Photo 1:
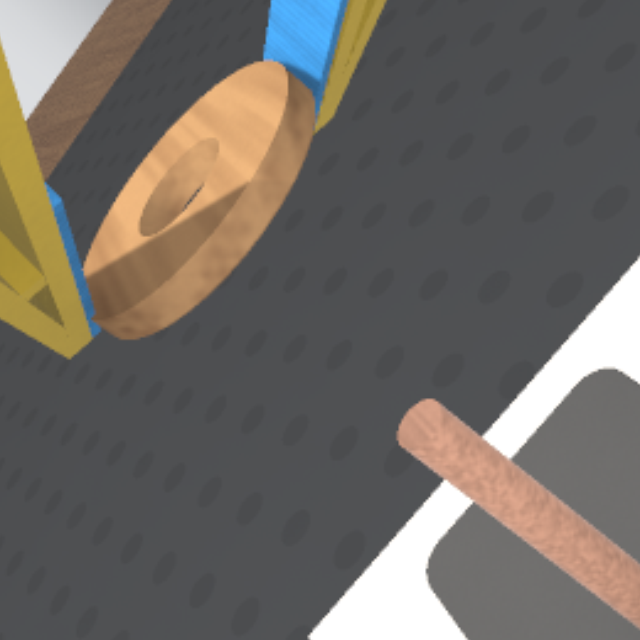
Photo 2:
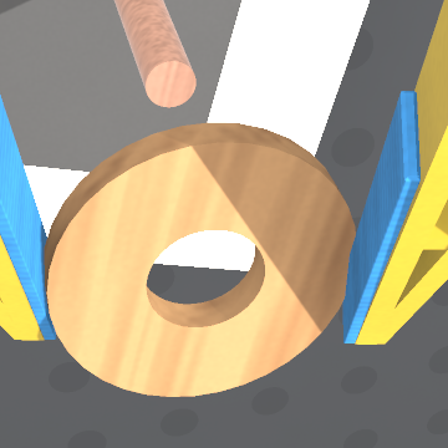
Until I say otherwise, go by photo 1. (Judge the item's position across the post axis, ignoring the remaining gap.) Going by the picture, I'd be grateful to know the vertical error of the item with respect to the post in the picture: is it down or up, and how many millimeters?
Up, 4.0 mm
